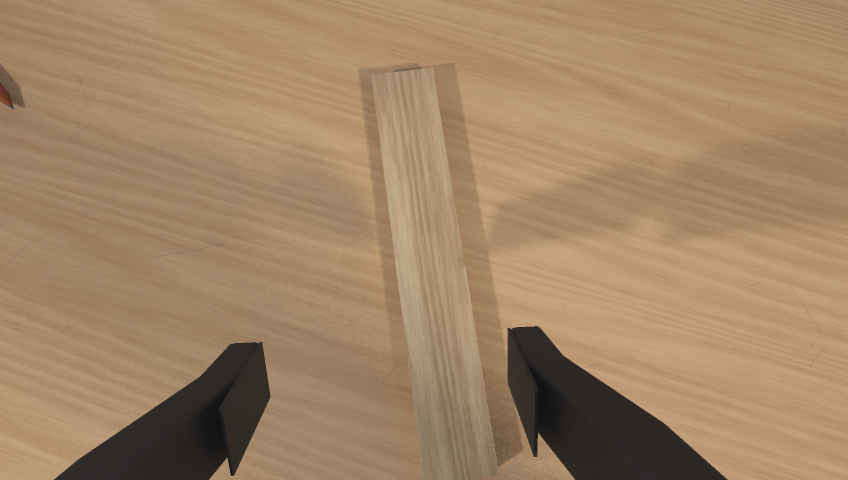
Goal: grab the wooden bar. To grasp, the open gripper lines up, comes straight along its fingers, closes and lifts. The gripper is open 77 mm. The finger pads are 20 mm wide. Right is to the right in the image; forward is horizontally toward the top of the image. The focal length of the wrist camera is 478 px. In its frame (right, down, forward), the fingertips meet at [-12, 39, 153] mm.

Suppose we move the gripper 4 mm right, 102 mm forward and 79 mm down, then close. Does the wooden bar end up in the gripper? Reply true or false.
true

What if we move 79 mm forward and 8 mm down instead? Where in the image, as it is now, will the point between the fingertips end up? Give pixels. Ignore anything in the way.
[392, 145]

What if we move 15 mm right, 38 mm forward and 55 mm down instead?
[431, 273]

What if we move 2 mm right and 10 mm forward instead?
[393, 329]

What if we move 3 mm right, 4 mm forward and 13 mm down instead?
[399, 351]
